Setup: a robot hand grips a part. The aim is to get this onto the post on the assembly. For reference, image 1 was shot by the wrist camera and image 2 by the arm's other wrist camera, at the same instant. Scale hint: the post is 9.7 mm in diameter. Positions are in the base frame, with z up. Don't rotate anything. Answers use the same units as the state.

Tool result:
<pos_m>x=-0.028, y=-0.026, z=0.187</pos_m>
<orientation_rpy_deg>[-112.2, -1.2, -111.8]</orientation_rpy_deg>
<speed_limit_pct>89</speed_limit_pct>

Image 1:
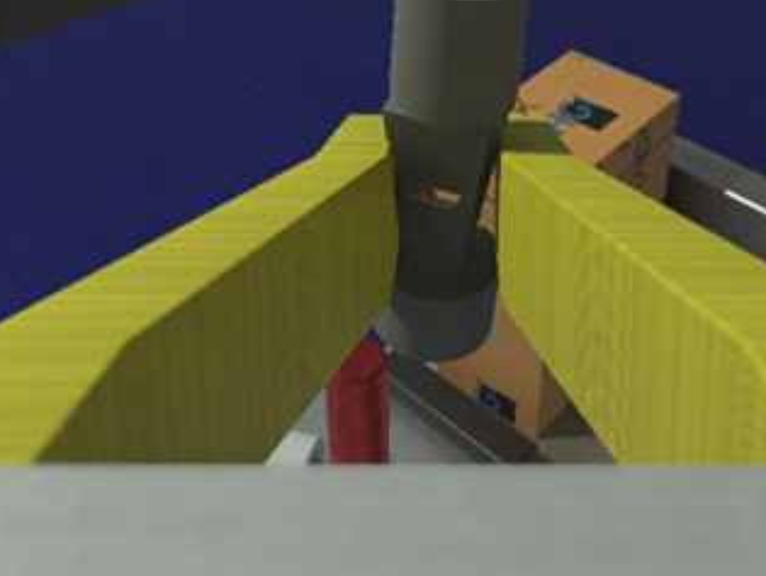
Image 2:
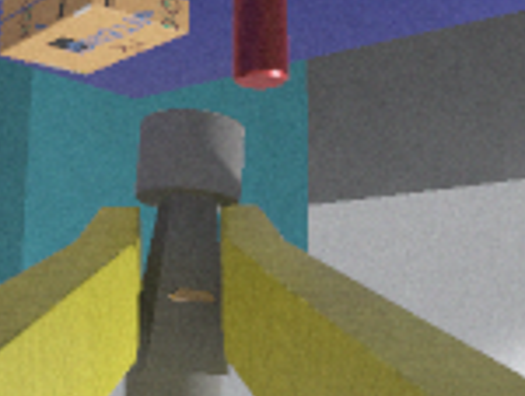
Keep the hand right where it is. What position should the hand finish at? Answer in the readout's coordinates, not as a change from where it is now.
x=-0.028, y=-0.026, z=0.187
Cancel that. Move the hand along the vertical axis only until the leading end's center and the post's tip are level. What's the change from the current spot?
x=0.000, y=0.000, z=-0.008
